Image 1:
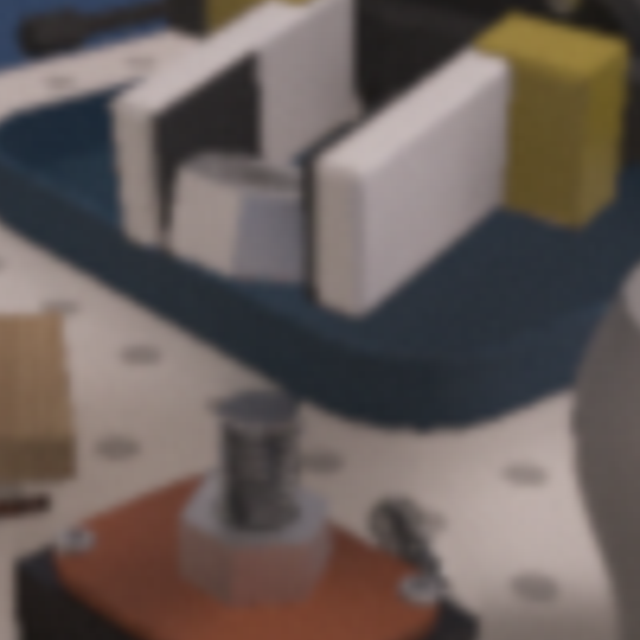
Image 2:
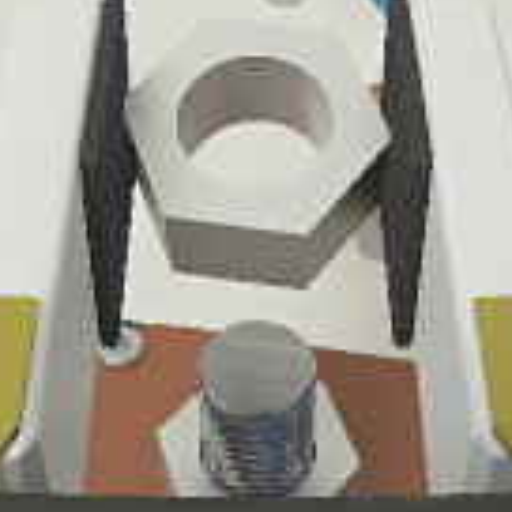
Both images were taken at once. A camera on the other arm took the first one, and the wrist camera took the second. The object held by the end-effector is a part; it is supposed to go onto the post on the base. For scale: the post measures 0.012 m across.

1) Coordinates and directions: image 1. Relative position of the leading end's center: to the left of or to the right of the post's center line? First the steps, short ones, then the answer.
Leading end at [250, 257], post at [261, 408]
Gap along the axis ≈ 22.8 mm
Pushed straight on, it lands at [244, 417]
Its miss has a component of 16.5 px to the left
Scale that way ≈ 7.29 px/mm
Offset = 16.5 / 7.29 = 2.3 mm
Answer: left
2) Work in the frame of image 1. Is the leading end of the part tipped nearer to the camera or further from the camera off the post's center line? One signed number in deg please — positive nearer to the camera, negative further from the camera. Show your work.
Leading end at [250, 257]
10 mm back along its center line: [263, 179]
If it were straight, that would be at [253, 181]
The difference has a component of 4.9 px further from the camera
At about 3.08 px/mm, that's 4.9 / 3.08 = 1.6 mm
Its back end leans asin(1.6 / 10) = 9° that way, so its leading end points nearer to the camera
Answer: 9
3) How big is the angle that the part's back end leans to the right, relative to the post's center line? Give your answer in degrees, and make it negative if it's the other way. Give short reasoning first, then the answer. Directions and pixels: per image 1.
Leading end at [250, 257]
10 mm back along its center line: [263, 179]
If it were straight, that would be at [253, 181]
The difference has a component of 9.8 px to the right
At about 7.93 px/mm, that's 9.8 / 7.93 = 1.2 mm
Its back end leans asin(1.2 / 10) = 7° that way, so its leading end points to the left
Answer: 7
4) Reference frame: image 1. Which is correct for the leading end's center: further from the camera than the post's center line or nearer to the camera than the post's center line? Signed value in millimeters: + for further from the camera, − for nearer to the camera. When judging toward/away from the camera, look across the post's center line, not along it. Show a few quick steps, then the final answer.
Image 1: leading end at [250, 257], post at [261, 408]
Image 2: leading end at [256, 183], post at [256, 366]
Let g be the gap along the axis, d the offset away from image 1's camera, and s the offset to the right in image 1
s ≈ -2.3 mm
In image 1 it looks 18.9 mm out along the axis: 0.88 g + 0.47 d = 18.9
In image 2 it looks 15.7 mm out along the axis: 0.55 g - 0.69 d - 0.47 s = 15.7
Solving: g = 23.0 mm, d = -2.9 mm
Answer: -2.9
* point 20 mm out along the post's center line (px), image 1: [267, 270]
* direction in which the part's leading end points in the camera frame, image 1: [-0.16, 0.85, 0.51]
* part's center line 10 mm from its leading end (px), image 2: [254, 121]
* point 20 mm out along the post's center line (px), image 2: [254, 237]
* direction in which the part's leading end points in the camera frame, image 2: [0.02, 0.54, 0.84]
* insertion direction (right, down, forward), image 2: [0.01, 0.70, 0.72]
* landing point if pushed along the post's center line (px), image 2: [258, 335]
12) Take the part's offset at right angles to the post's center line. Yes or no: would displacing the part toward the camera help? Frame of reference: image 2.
Yes
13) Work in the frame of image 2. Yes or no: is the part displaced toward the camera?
No
